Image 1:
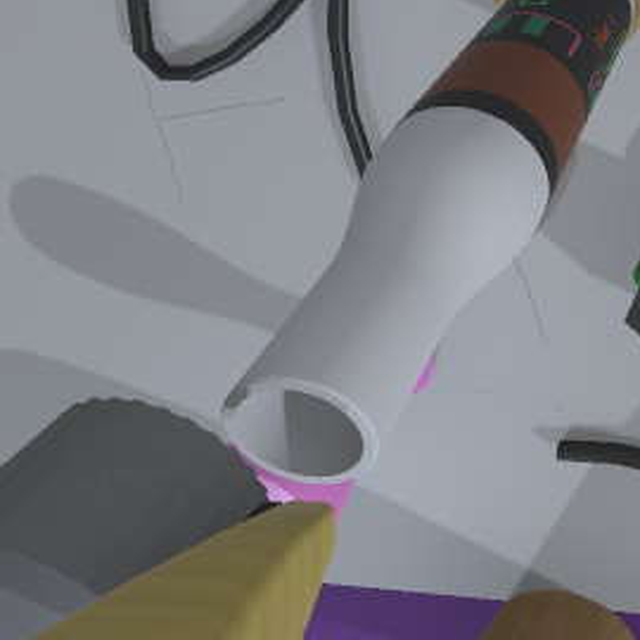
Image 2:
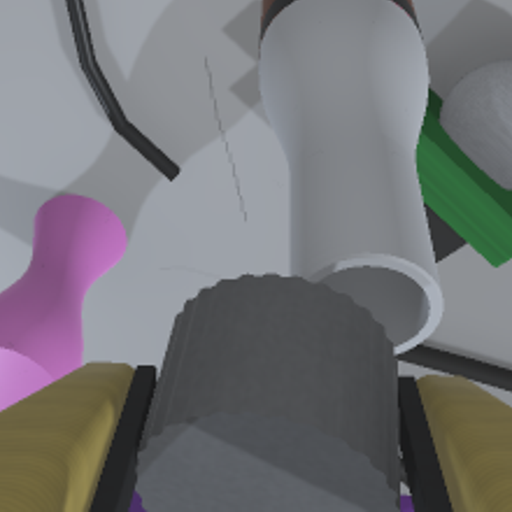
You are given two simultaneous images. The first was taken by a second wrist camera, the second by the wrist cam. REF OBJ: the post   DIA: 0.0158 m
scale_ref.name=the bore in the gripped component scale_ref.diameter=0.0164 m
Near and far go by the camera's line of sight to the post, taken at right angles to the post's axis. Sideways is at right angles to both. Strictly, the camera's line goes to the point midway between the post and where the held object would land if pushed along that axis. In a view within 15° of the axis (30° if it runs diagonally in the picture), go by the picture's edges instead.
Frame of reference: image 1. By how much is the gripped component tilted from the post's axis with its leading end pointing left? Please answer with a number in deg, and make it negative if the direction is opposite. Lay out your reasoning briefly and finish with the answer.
Leading end at [165, 481]
10 mm back along its center line: [65, 590]
If it were straight, that would be at [78, 592]
The difference has a component of 12.3 px left
At about 13.2 px/mm, that's 12.3 / 13.2 = 0.9 mm
Its rear end leans asin(0.9 / 10) = 5° that way, so its leading end points right
So: -5
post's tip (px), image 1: [299, 434]
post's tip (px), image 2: [366, 310]
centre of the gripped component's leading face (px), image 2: [282, 356]
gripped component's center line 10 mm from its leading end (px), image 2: [268, 463]
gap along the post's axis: 6.5 mm
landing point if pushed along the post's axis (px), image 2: [282, 297]
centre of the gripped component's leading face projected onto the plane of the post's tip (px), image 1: [211, 421]

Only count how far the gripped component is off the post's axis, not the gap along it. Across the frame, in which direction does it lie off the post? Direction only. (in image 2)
left
